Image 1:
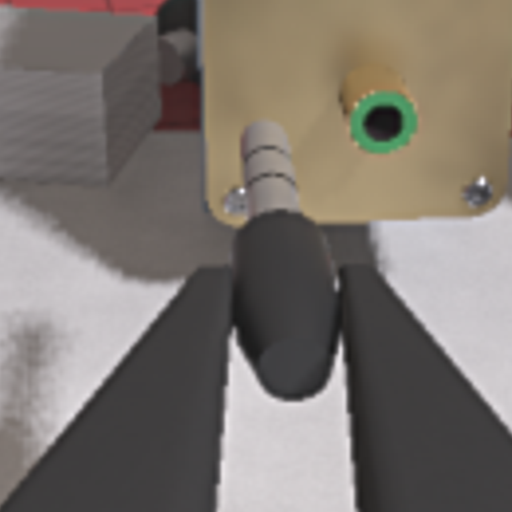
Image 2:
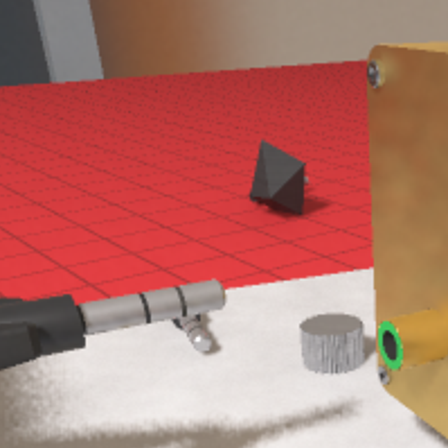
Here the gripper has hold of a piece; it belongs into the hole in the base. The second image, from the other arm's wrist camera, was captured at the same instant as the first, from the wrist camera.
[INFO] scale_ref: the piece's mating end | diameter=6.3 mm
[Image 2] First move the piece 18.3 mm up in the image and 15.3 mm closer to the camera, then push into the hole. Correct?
Not yet. That move goes the wrong way. Move the piece 18.3 mm down in the image and 15.3 mm closer to the camera. Then guide it straight in.
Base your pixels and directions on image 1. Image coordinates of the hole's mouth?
[383, 122]
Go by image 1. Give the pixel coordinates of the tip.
[263, 139]
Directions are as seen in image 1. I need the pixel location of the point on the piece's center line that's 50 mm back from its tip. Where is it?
[294, 363]
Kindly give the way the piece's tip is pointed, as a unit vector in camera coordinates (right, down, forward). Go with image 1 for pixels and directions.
[-0.09, -0.35, 0.93]
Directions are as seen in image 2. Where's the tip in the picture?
[222, 293]
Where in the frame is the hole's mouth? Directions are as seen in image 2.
[390, 345]
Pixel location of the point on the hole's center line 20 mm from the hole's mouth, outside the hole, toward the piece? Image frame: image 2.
[307, 365]
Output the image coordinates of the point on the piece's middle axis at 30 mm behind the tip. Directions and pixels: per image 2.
[77, 320]
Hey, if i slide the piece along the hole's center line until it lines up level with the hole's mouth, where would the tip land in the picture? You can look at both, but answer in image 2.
[343, 270]
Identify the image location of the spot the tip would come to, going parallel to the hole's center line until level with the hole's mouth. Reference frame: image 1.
[252, 62]
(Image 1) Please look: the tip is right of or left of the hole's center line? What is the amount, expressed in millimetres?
left, 17.6 mm
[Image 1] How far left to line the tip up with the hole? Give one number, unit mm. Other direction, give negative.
-17.6
